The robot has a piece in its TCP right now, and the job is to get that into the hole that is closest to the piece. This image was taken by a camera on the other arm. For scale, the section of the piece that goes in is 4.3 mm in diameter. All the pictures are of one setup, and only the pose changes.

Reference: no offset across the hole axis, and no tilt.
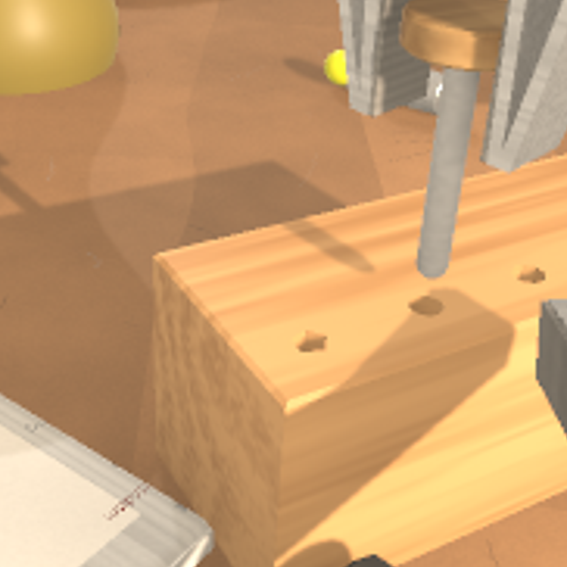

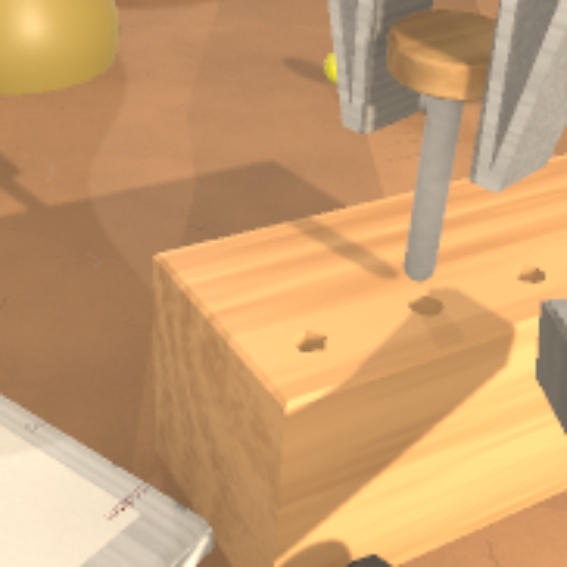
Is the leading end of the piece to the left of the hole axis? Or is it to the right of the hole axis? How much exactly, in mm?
Left, 2 mm
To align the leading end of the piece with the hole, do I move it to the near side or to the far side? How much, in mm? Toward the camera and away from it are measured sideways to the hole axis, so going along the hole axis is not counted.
Near side, 4 mm

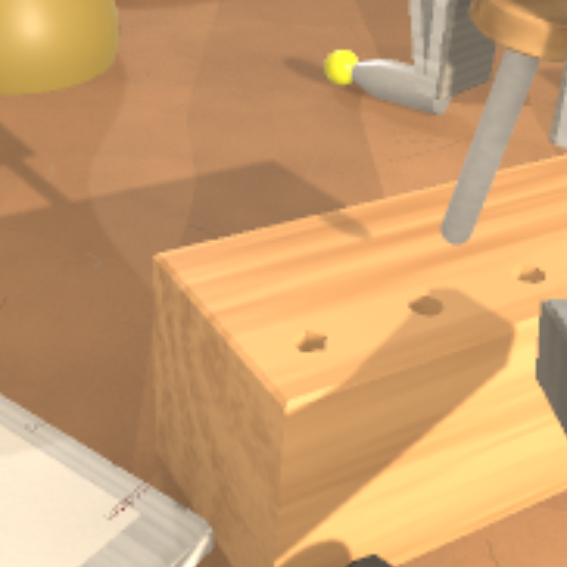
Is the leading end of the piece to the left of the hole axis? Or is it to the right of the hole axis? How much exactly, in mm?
Right, 2 mm
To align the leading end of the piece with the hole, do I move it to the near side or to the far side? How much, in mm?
Near side, 6 mm

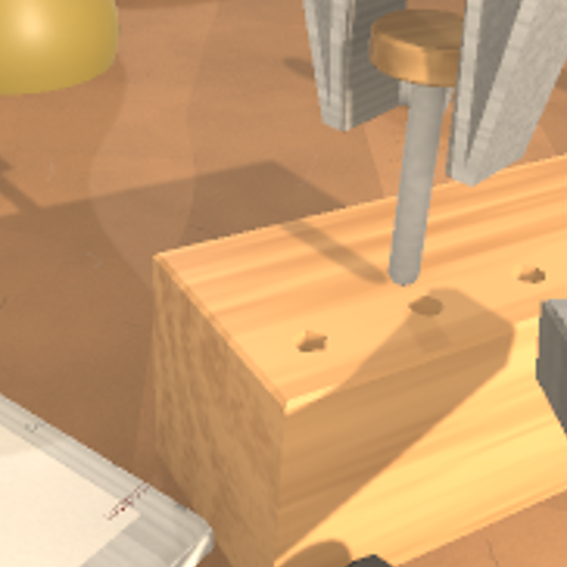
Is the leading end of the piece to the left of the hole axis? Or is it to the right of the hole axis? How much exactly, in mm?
Left, 4 mm
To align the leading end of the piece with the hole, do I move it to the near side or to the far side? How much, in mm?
Near side, 2 mm
